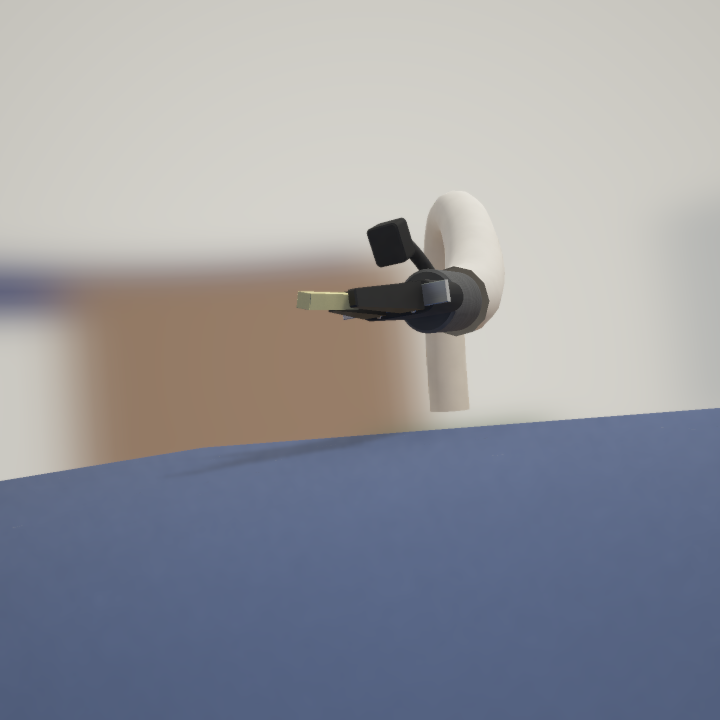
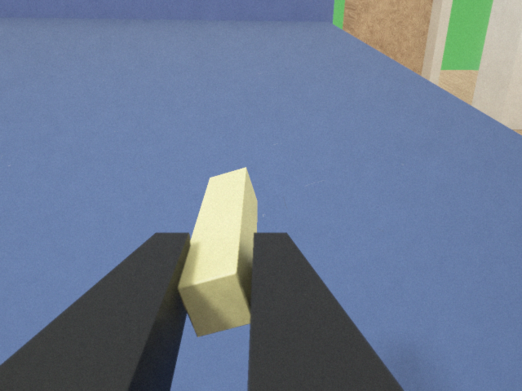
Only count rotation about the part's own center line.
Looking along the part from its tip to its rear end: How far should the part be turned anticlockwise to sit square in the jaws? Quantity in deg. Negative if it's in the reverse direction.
17

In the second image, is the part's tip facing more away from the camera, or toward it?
Away

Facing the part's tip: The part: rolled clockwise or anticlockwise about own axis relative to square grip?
Clockwise
